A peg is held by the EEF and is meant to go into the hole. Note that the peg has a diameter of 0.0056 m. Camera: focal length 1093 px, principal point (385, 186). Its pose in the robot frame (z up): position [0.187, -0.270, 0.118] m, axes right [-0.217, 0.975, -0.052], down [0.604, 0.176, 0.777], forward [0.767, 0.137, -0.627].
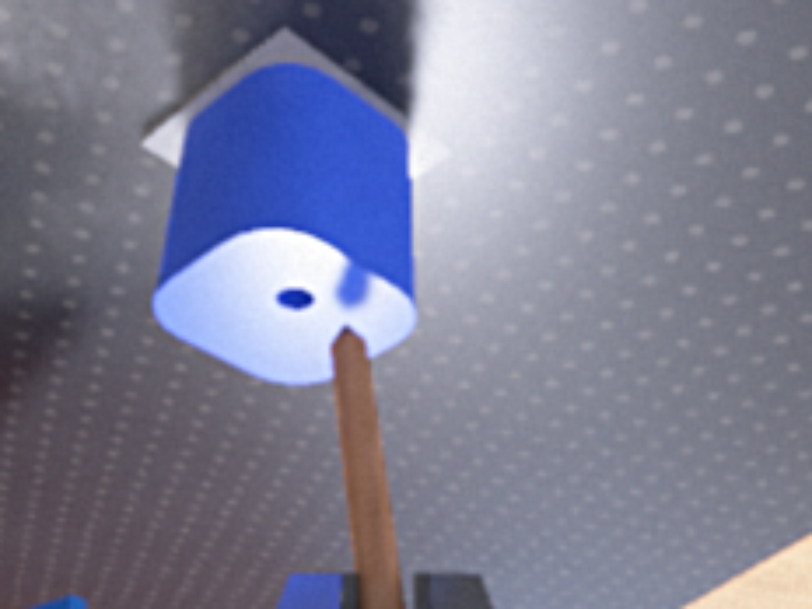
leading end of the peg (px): (345, 325)
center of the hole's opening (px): (295, 298)
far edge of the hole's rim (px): (295, 310)
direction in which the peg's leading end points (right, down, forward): [-0.13, -0.74, 0.66]
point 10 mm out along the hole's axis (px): (291, 358)
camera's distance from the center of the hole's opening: 15.7 cm
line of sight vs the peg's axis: 56°
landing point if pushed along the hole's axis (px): (346, 317)
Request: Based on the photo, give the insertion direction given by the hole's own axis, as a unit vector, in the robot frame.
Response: [0.06, -0.04, -1.00]
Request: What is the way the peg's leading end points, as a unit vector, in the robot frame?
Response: [0.09, -0.17, -0.98]
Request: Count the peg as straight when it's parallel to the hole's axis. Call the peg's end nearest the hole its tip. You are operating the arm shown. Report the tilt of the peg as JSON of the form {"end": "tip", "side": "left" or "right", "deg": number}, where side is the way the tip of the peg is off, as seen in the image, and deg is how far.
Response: {"end": "tip", "side": "left", "deg": 7}
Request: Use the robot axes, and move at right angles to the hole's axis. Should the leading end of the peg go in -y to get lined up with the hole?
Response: yes
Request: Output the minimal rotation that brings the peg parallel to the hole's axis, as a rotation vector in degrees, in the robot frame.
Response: [7, 2, 0]
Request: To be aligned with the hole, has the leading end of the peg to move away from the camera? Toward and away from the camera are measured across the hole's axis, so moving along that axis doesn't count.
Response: no
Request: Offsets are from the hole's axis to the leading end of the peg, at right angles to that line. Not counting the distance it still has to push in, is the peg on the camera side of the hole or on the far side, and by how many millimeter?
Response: On the far side, 4.1 mm.
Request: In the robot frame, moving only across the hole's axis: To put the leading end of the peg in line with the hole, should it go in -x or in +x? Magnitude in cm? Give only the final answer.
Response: -x, 0.29 cm
